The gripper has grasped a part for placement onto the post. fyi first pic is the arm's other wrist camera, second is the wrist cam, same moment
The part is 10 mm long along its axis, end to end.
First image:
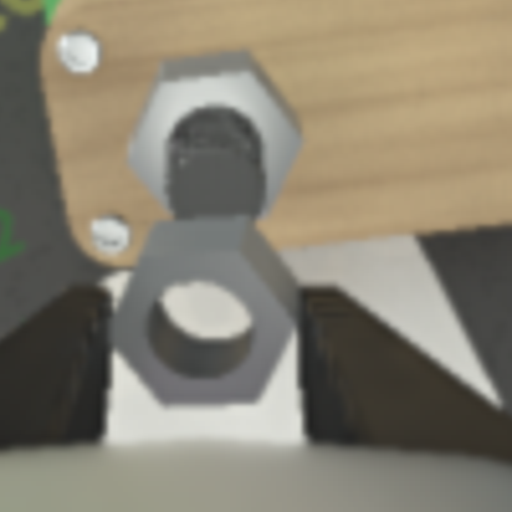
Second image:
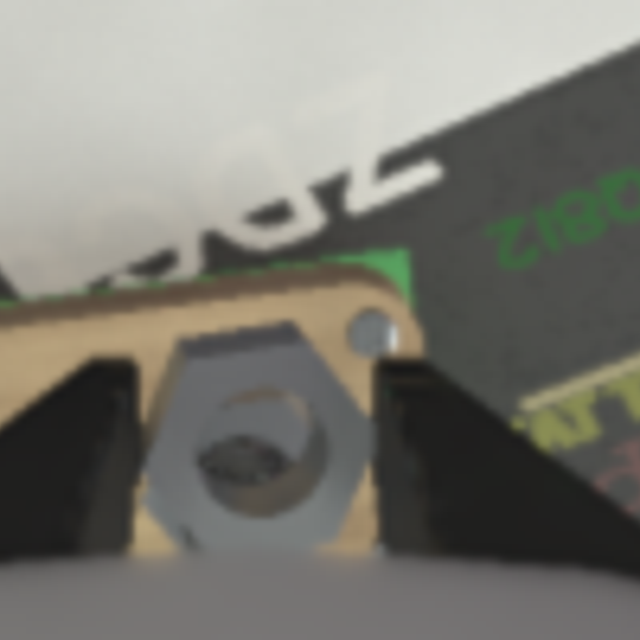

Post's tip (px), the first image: (215, 195)
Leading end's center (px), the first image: (211, 293)
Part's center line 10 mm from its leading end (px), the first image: (199, 331)
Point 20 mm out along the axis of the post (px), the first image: (216, 267)
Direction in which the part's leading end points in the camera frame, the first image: [0.14, -0.47, 0.87]
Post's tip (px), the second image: (243, 535)
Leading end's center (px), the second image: (247, 425)
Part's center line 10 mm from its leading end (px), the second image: (262, 453)
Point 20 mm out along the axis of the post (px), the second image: (241, 607)
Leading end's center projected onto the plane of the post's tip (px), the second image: (247, 420)
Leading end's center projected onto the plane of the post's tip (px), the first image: (211, 287)

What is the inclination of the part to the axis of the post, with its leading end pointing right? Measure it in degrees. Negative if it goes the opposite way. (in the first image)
8

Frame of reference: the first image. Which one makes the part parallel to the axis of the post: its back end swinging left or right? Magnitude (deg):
Right, 8 degrees

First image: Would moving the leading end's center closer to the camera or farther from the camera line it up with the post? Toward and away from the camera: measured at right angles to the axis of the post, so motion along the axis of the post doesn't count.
Closer

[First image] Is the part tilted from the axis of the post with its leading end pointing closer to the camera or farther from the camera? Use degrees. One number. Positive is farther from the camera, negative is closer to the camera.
0
